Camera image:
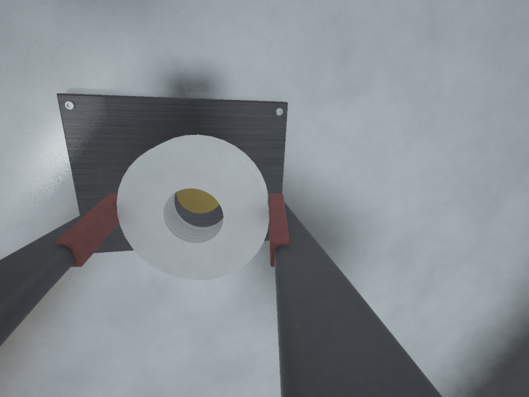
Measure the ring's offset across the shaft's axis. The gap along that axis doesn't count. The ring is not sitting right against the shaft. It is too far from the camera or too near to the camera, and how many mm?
Too far from the camera, by 2 mm.
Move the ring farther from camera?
No
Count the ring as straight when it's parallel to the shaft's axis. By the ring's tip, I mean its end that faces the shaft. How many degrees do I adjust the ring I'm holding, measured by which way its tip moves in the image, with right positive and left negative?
-13°
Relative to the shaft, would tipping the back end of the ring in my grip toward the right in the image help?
Yes
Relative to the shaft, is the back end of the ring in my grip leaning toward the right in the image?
No
